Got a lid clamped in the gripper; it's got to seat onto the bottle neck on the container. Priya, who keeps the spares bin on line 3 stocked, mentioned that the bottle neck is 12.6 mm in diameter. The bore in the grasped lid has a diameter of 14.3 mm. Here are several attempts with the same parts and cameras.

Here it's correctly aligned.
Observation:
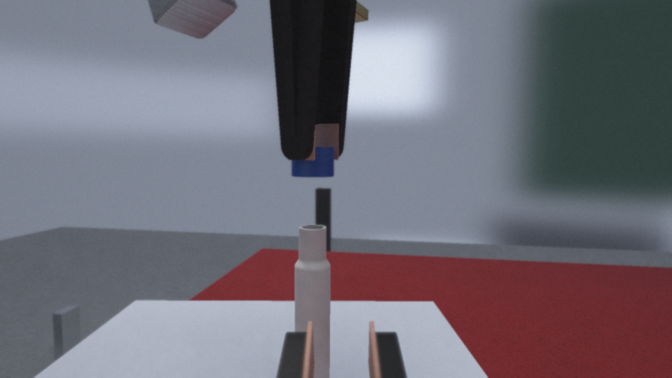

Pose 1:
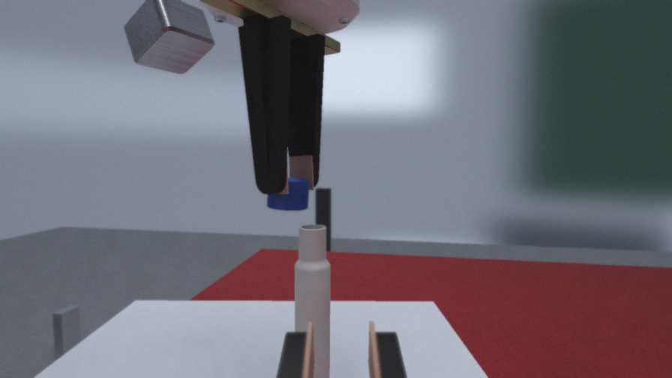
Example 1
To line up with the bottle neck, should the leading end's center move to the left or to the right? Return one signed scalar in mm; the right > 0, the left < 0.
11.6
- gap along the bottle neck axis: 8.3 mm

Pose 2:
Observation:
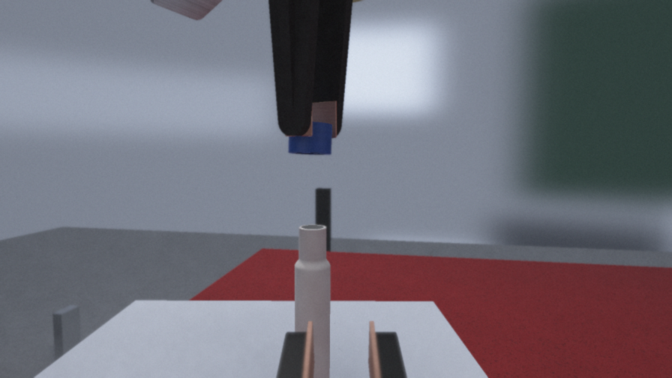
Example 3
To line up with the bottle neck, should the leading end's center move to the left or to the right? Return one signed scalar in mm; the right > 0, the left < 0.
1.4
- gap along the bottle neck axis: 33.3 mm

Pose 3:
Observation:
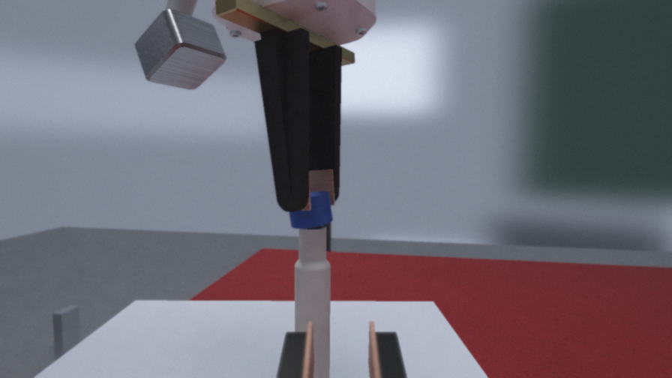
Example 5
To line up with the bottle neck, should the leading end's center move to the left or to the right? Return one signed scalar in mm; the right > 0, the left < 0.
0.2
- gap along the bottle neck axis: 1.7 mm

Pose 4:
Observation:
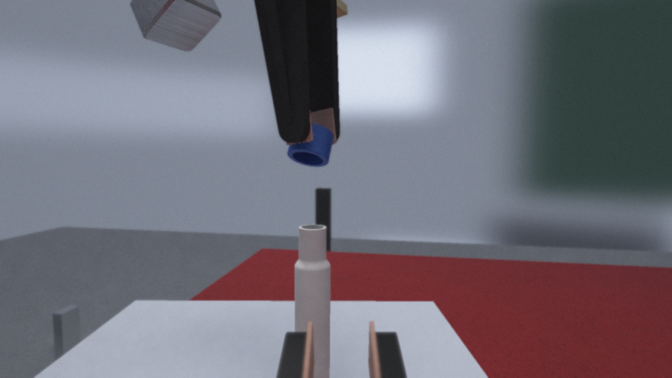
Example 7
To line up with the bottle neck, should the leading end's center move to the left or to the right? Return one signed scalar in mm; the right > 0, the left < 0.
2.3
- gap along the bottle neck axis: 31.1 mm

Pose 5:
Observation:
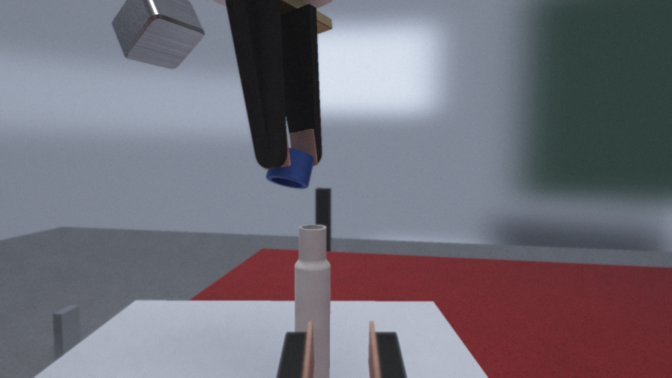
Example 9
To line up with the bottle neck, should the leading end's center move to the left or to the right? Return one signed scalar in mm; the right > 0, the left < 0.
11.5
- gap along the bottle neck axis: 20.5 mm
